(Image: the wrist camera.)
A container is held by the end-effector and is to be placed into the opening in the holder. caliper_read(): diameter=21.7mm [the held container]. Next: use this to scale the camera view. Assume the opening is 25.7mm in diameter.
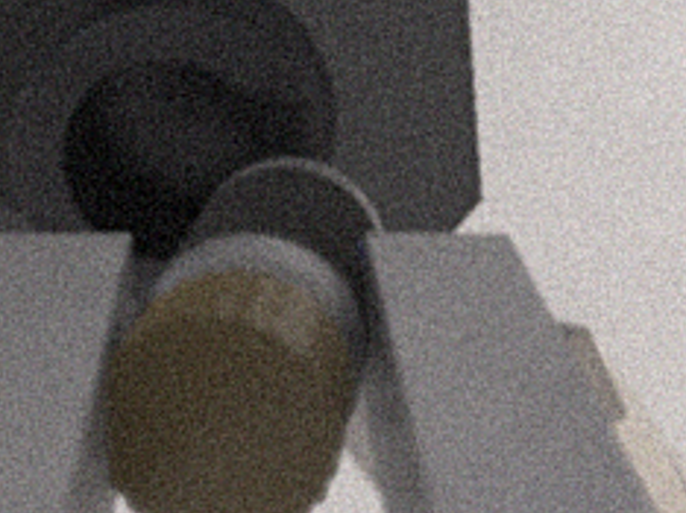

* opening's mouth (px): (164,162)
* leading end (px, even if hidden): (293,244)
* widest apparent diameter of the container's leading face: 150 px
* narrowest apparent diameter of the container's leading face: 141 px
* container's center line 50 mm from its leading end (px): (221,420)
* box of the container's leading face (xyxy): [219, 171, 367, 314]
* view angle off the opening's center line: 17.0 degrees
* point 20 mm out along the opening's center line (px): (143,212)
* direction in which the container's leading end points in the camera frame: [0.15, -0.26, 0.95]
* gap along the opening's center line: 9 mm
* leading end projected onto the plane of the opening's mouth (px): (294,221)

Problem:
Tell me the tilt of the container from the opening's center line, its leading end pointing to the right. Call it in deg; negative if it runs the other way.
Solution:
5.7

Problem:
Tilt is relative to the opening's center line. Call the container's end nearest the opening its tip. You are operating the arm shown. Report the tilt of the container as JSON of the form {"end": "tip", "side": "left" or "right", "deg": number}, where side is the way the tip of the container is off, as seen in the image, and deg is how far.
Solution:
{"end": "tip", "side": "right", "deg": 5.7}

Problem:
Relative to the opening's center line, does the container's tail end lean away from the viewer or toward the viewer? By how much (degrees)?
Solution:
toward, 0.6 degrees

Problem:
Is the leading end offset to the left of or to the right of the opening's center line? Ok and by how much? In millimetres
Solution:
right, 17 mm

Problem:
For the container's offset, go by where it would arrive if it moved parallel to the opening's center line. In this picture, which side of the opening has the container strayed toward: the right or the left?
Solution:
It has strayed toward the right.

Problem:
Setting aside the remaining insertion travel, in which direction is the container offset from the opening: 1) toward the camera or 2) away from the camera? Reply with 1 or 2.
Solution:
2

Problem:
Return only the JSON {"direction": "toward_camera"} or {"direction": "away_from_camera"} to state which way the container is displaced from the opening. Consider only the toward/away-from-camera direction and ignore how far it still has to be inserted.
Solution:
{"direction": "away_from_camera"}
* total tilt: 5.7 degrees
